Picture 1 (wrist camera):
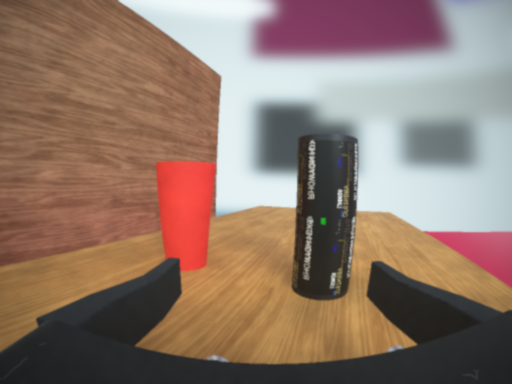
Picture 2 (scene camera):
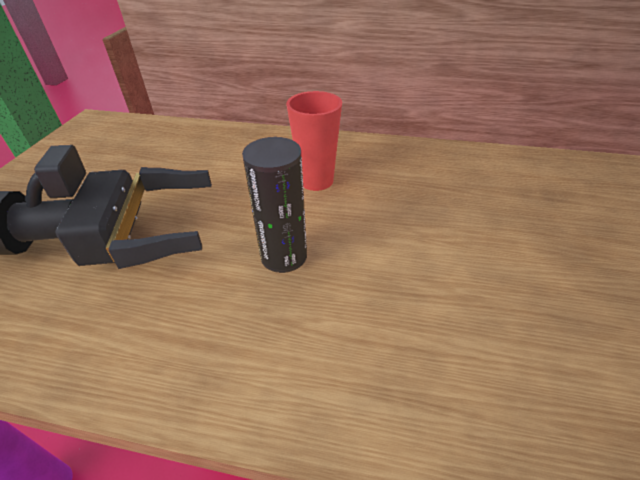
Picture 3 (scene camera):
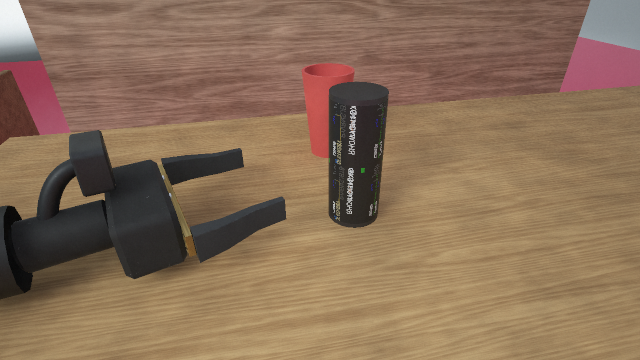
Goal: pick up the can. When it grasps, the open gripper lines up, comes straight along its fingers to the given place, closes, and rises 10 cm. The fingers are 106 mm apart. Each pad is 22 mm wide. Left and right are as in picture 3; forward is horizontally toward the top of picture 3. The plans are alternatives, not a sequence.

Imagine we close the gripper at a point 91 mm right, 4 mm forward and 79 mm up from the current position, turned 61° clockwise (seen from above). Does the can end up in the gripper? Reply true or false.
true

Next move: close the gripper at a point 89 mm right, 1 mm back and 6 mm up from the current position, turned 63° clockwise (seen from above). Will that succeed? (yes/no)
yes

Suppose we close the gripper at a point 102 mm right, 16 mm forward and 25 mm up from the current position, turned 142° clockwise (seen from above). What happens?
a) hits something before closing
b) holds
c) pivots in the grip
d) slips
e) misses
a

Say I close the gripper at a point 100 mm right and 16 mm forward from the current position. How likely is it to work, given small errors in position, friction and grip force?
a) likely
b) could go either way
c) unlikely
a

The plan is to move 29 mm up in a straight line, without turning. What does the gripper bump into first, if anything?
Nothing

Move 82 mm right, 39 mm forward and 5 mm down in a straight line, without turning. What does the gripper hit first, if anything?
The can
